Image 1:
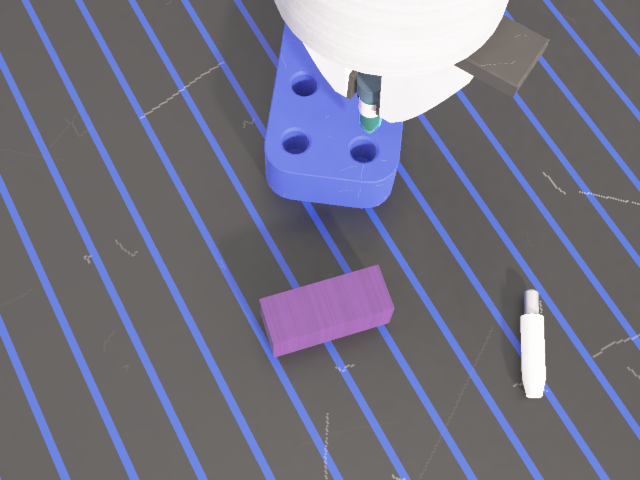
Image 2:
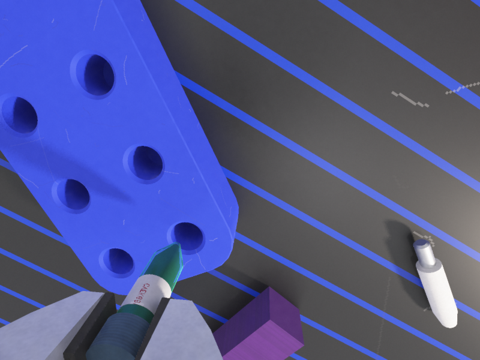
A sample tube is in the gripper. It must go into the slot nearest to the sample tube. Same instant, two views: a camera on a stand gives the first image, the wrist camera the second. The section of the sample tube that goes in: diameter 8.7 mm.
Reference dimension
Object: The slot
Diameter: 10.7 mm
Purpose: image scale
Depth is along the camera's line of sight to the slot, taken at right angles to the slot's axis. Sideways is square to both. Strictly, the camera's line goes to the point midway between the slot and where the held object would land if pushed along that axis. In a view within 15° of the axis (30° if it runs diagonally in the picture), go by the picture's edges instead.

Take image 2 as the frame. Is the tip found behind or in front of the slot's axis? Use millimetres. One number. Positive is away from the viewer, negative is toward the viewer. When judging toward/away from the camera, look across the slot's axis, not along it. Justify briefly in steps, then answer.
Image 2: tip at (176,244), slot at (186,238)
Image 1: tip at (369,131), slot at (363,149)
Let g be the gap along the axis, d the offset away from image 2's camera, and s the offset to the right in image 2
s ≈ -1.7 mm
In image 2 it looks 2.7 mm out along the axis: 0.57 g + 0.82 d + 0.01 s = 2.7
In image 1 it looks 7.3 mm out along the axis: 0.5 g - 0.59 d - 0.63 s = 7.3
Solving: g = 9.0 mm, d = -2.9 mm
=> -2.9

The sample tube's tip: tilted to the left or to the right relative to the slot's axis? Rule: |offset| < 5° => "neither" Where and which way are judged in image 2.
neither
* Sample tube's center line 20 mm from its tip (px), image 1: (370,103)
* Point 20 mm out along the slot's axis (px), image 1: (368,123)
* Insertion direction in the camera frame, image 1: [-0.04, 0.39, 0.92]
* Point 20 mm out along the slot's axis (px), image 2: (167,279)
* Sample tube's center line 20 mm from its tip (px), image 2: (148,297)
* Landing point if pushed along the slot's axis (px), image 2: (184,229)
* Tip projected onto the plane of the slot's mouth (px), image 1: (367,142)

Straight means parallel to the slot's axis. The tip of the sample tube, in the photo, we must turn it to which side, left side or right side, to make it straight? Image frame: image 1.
left
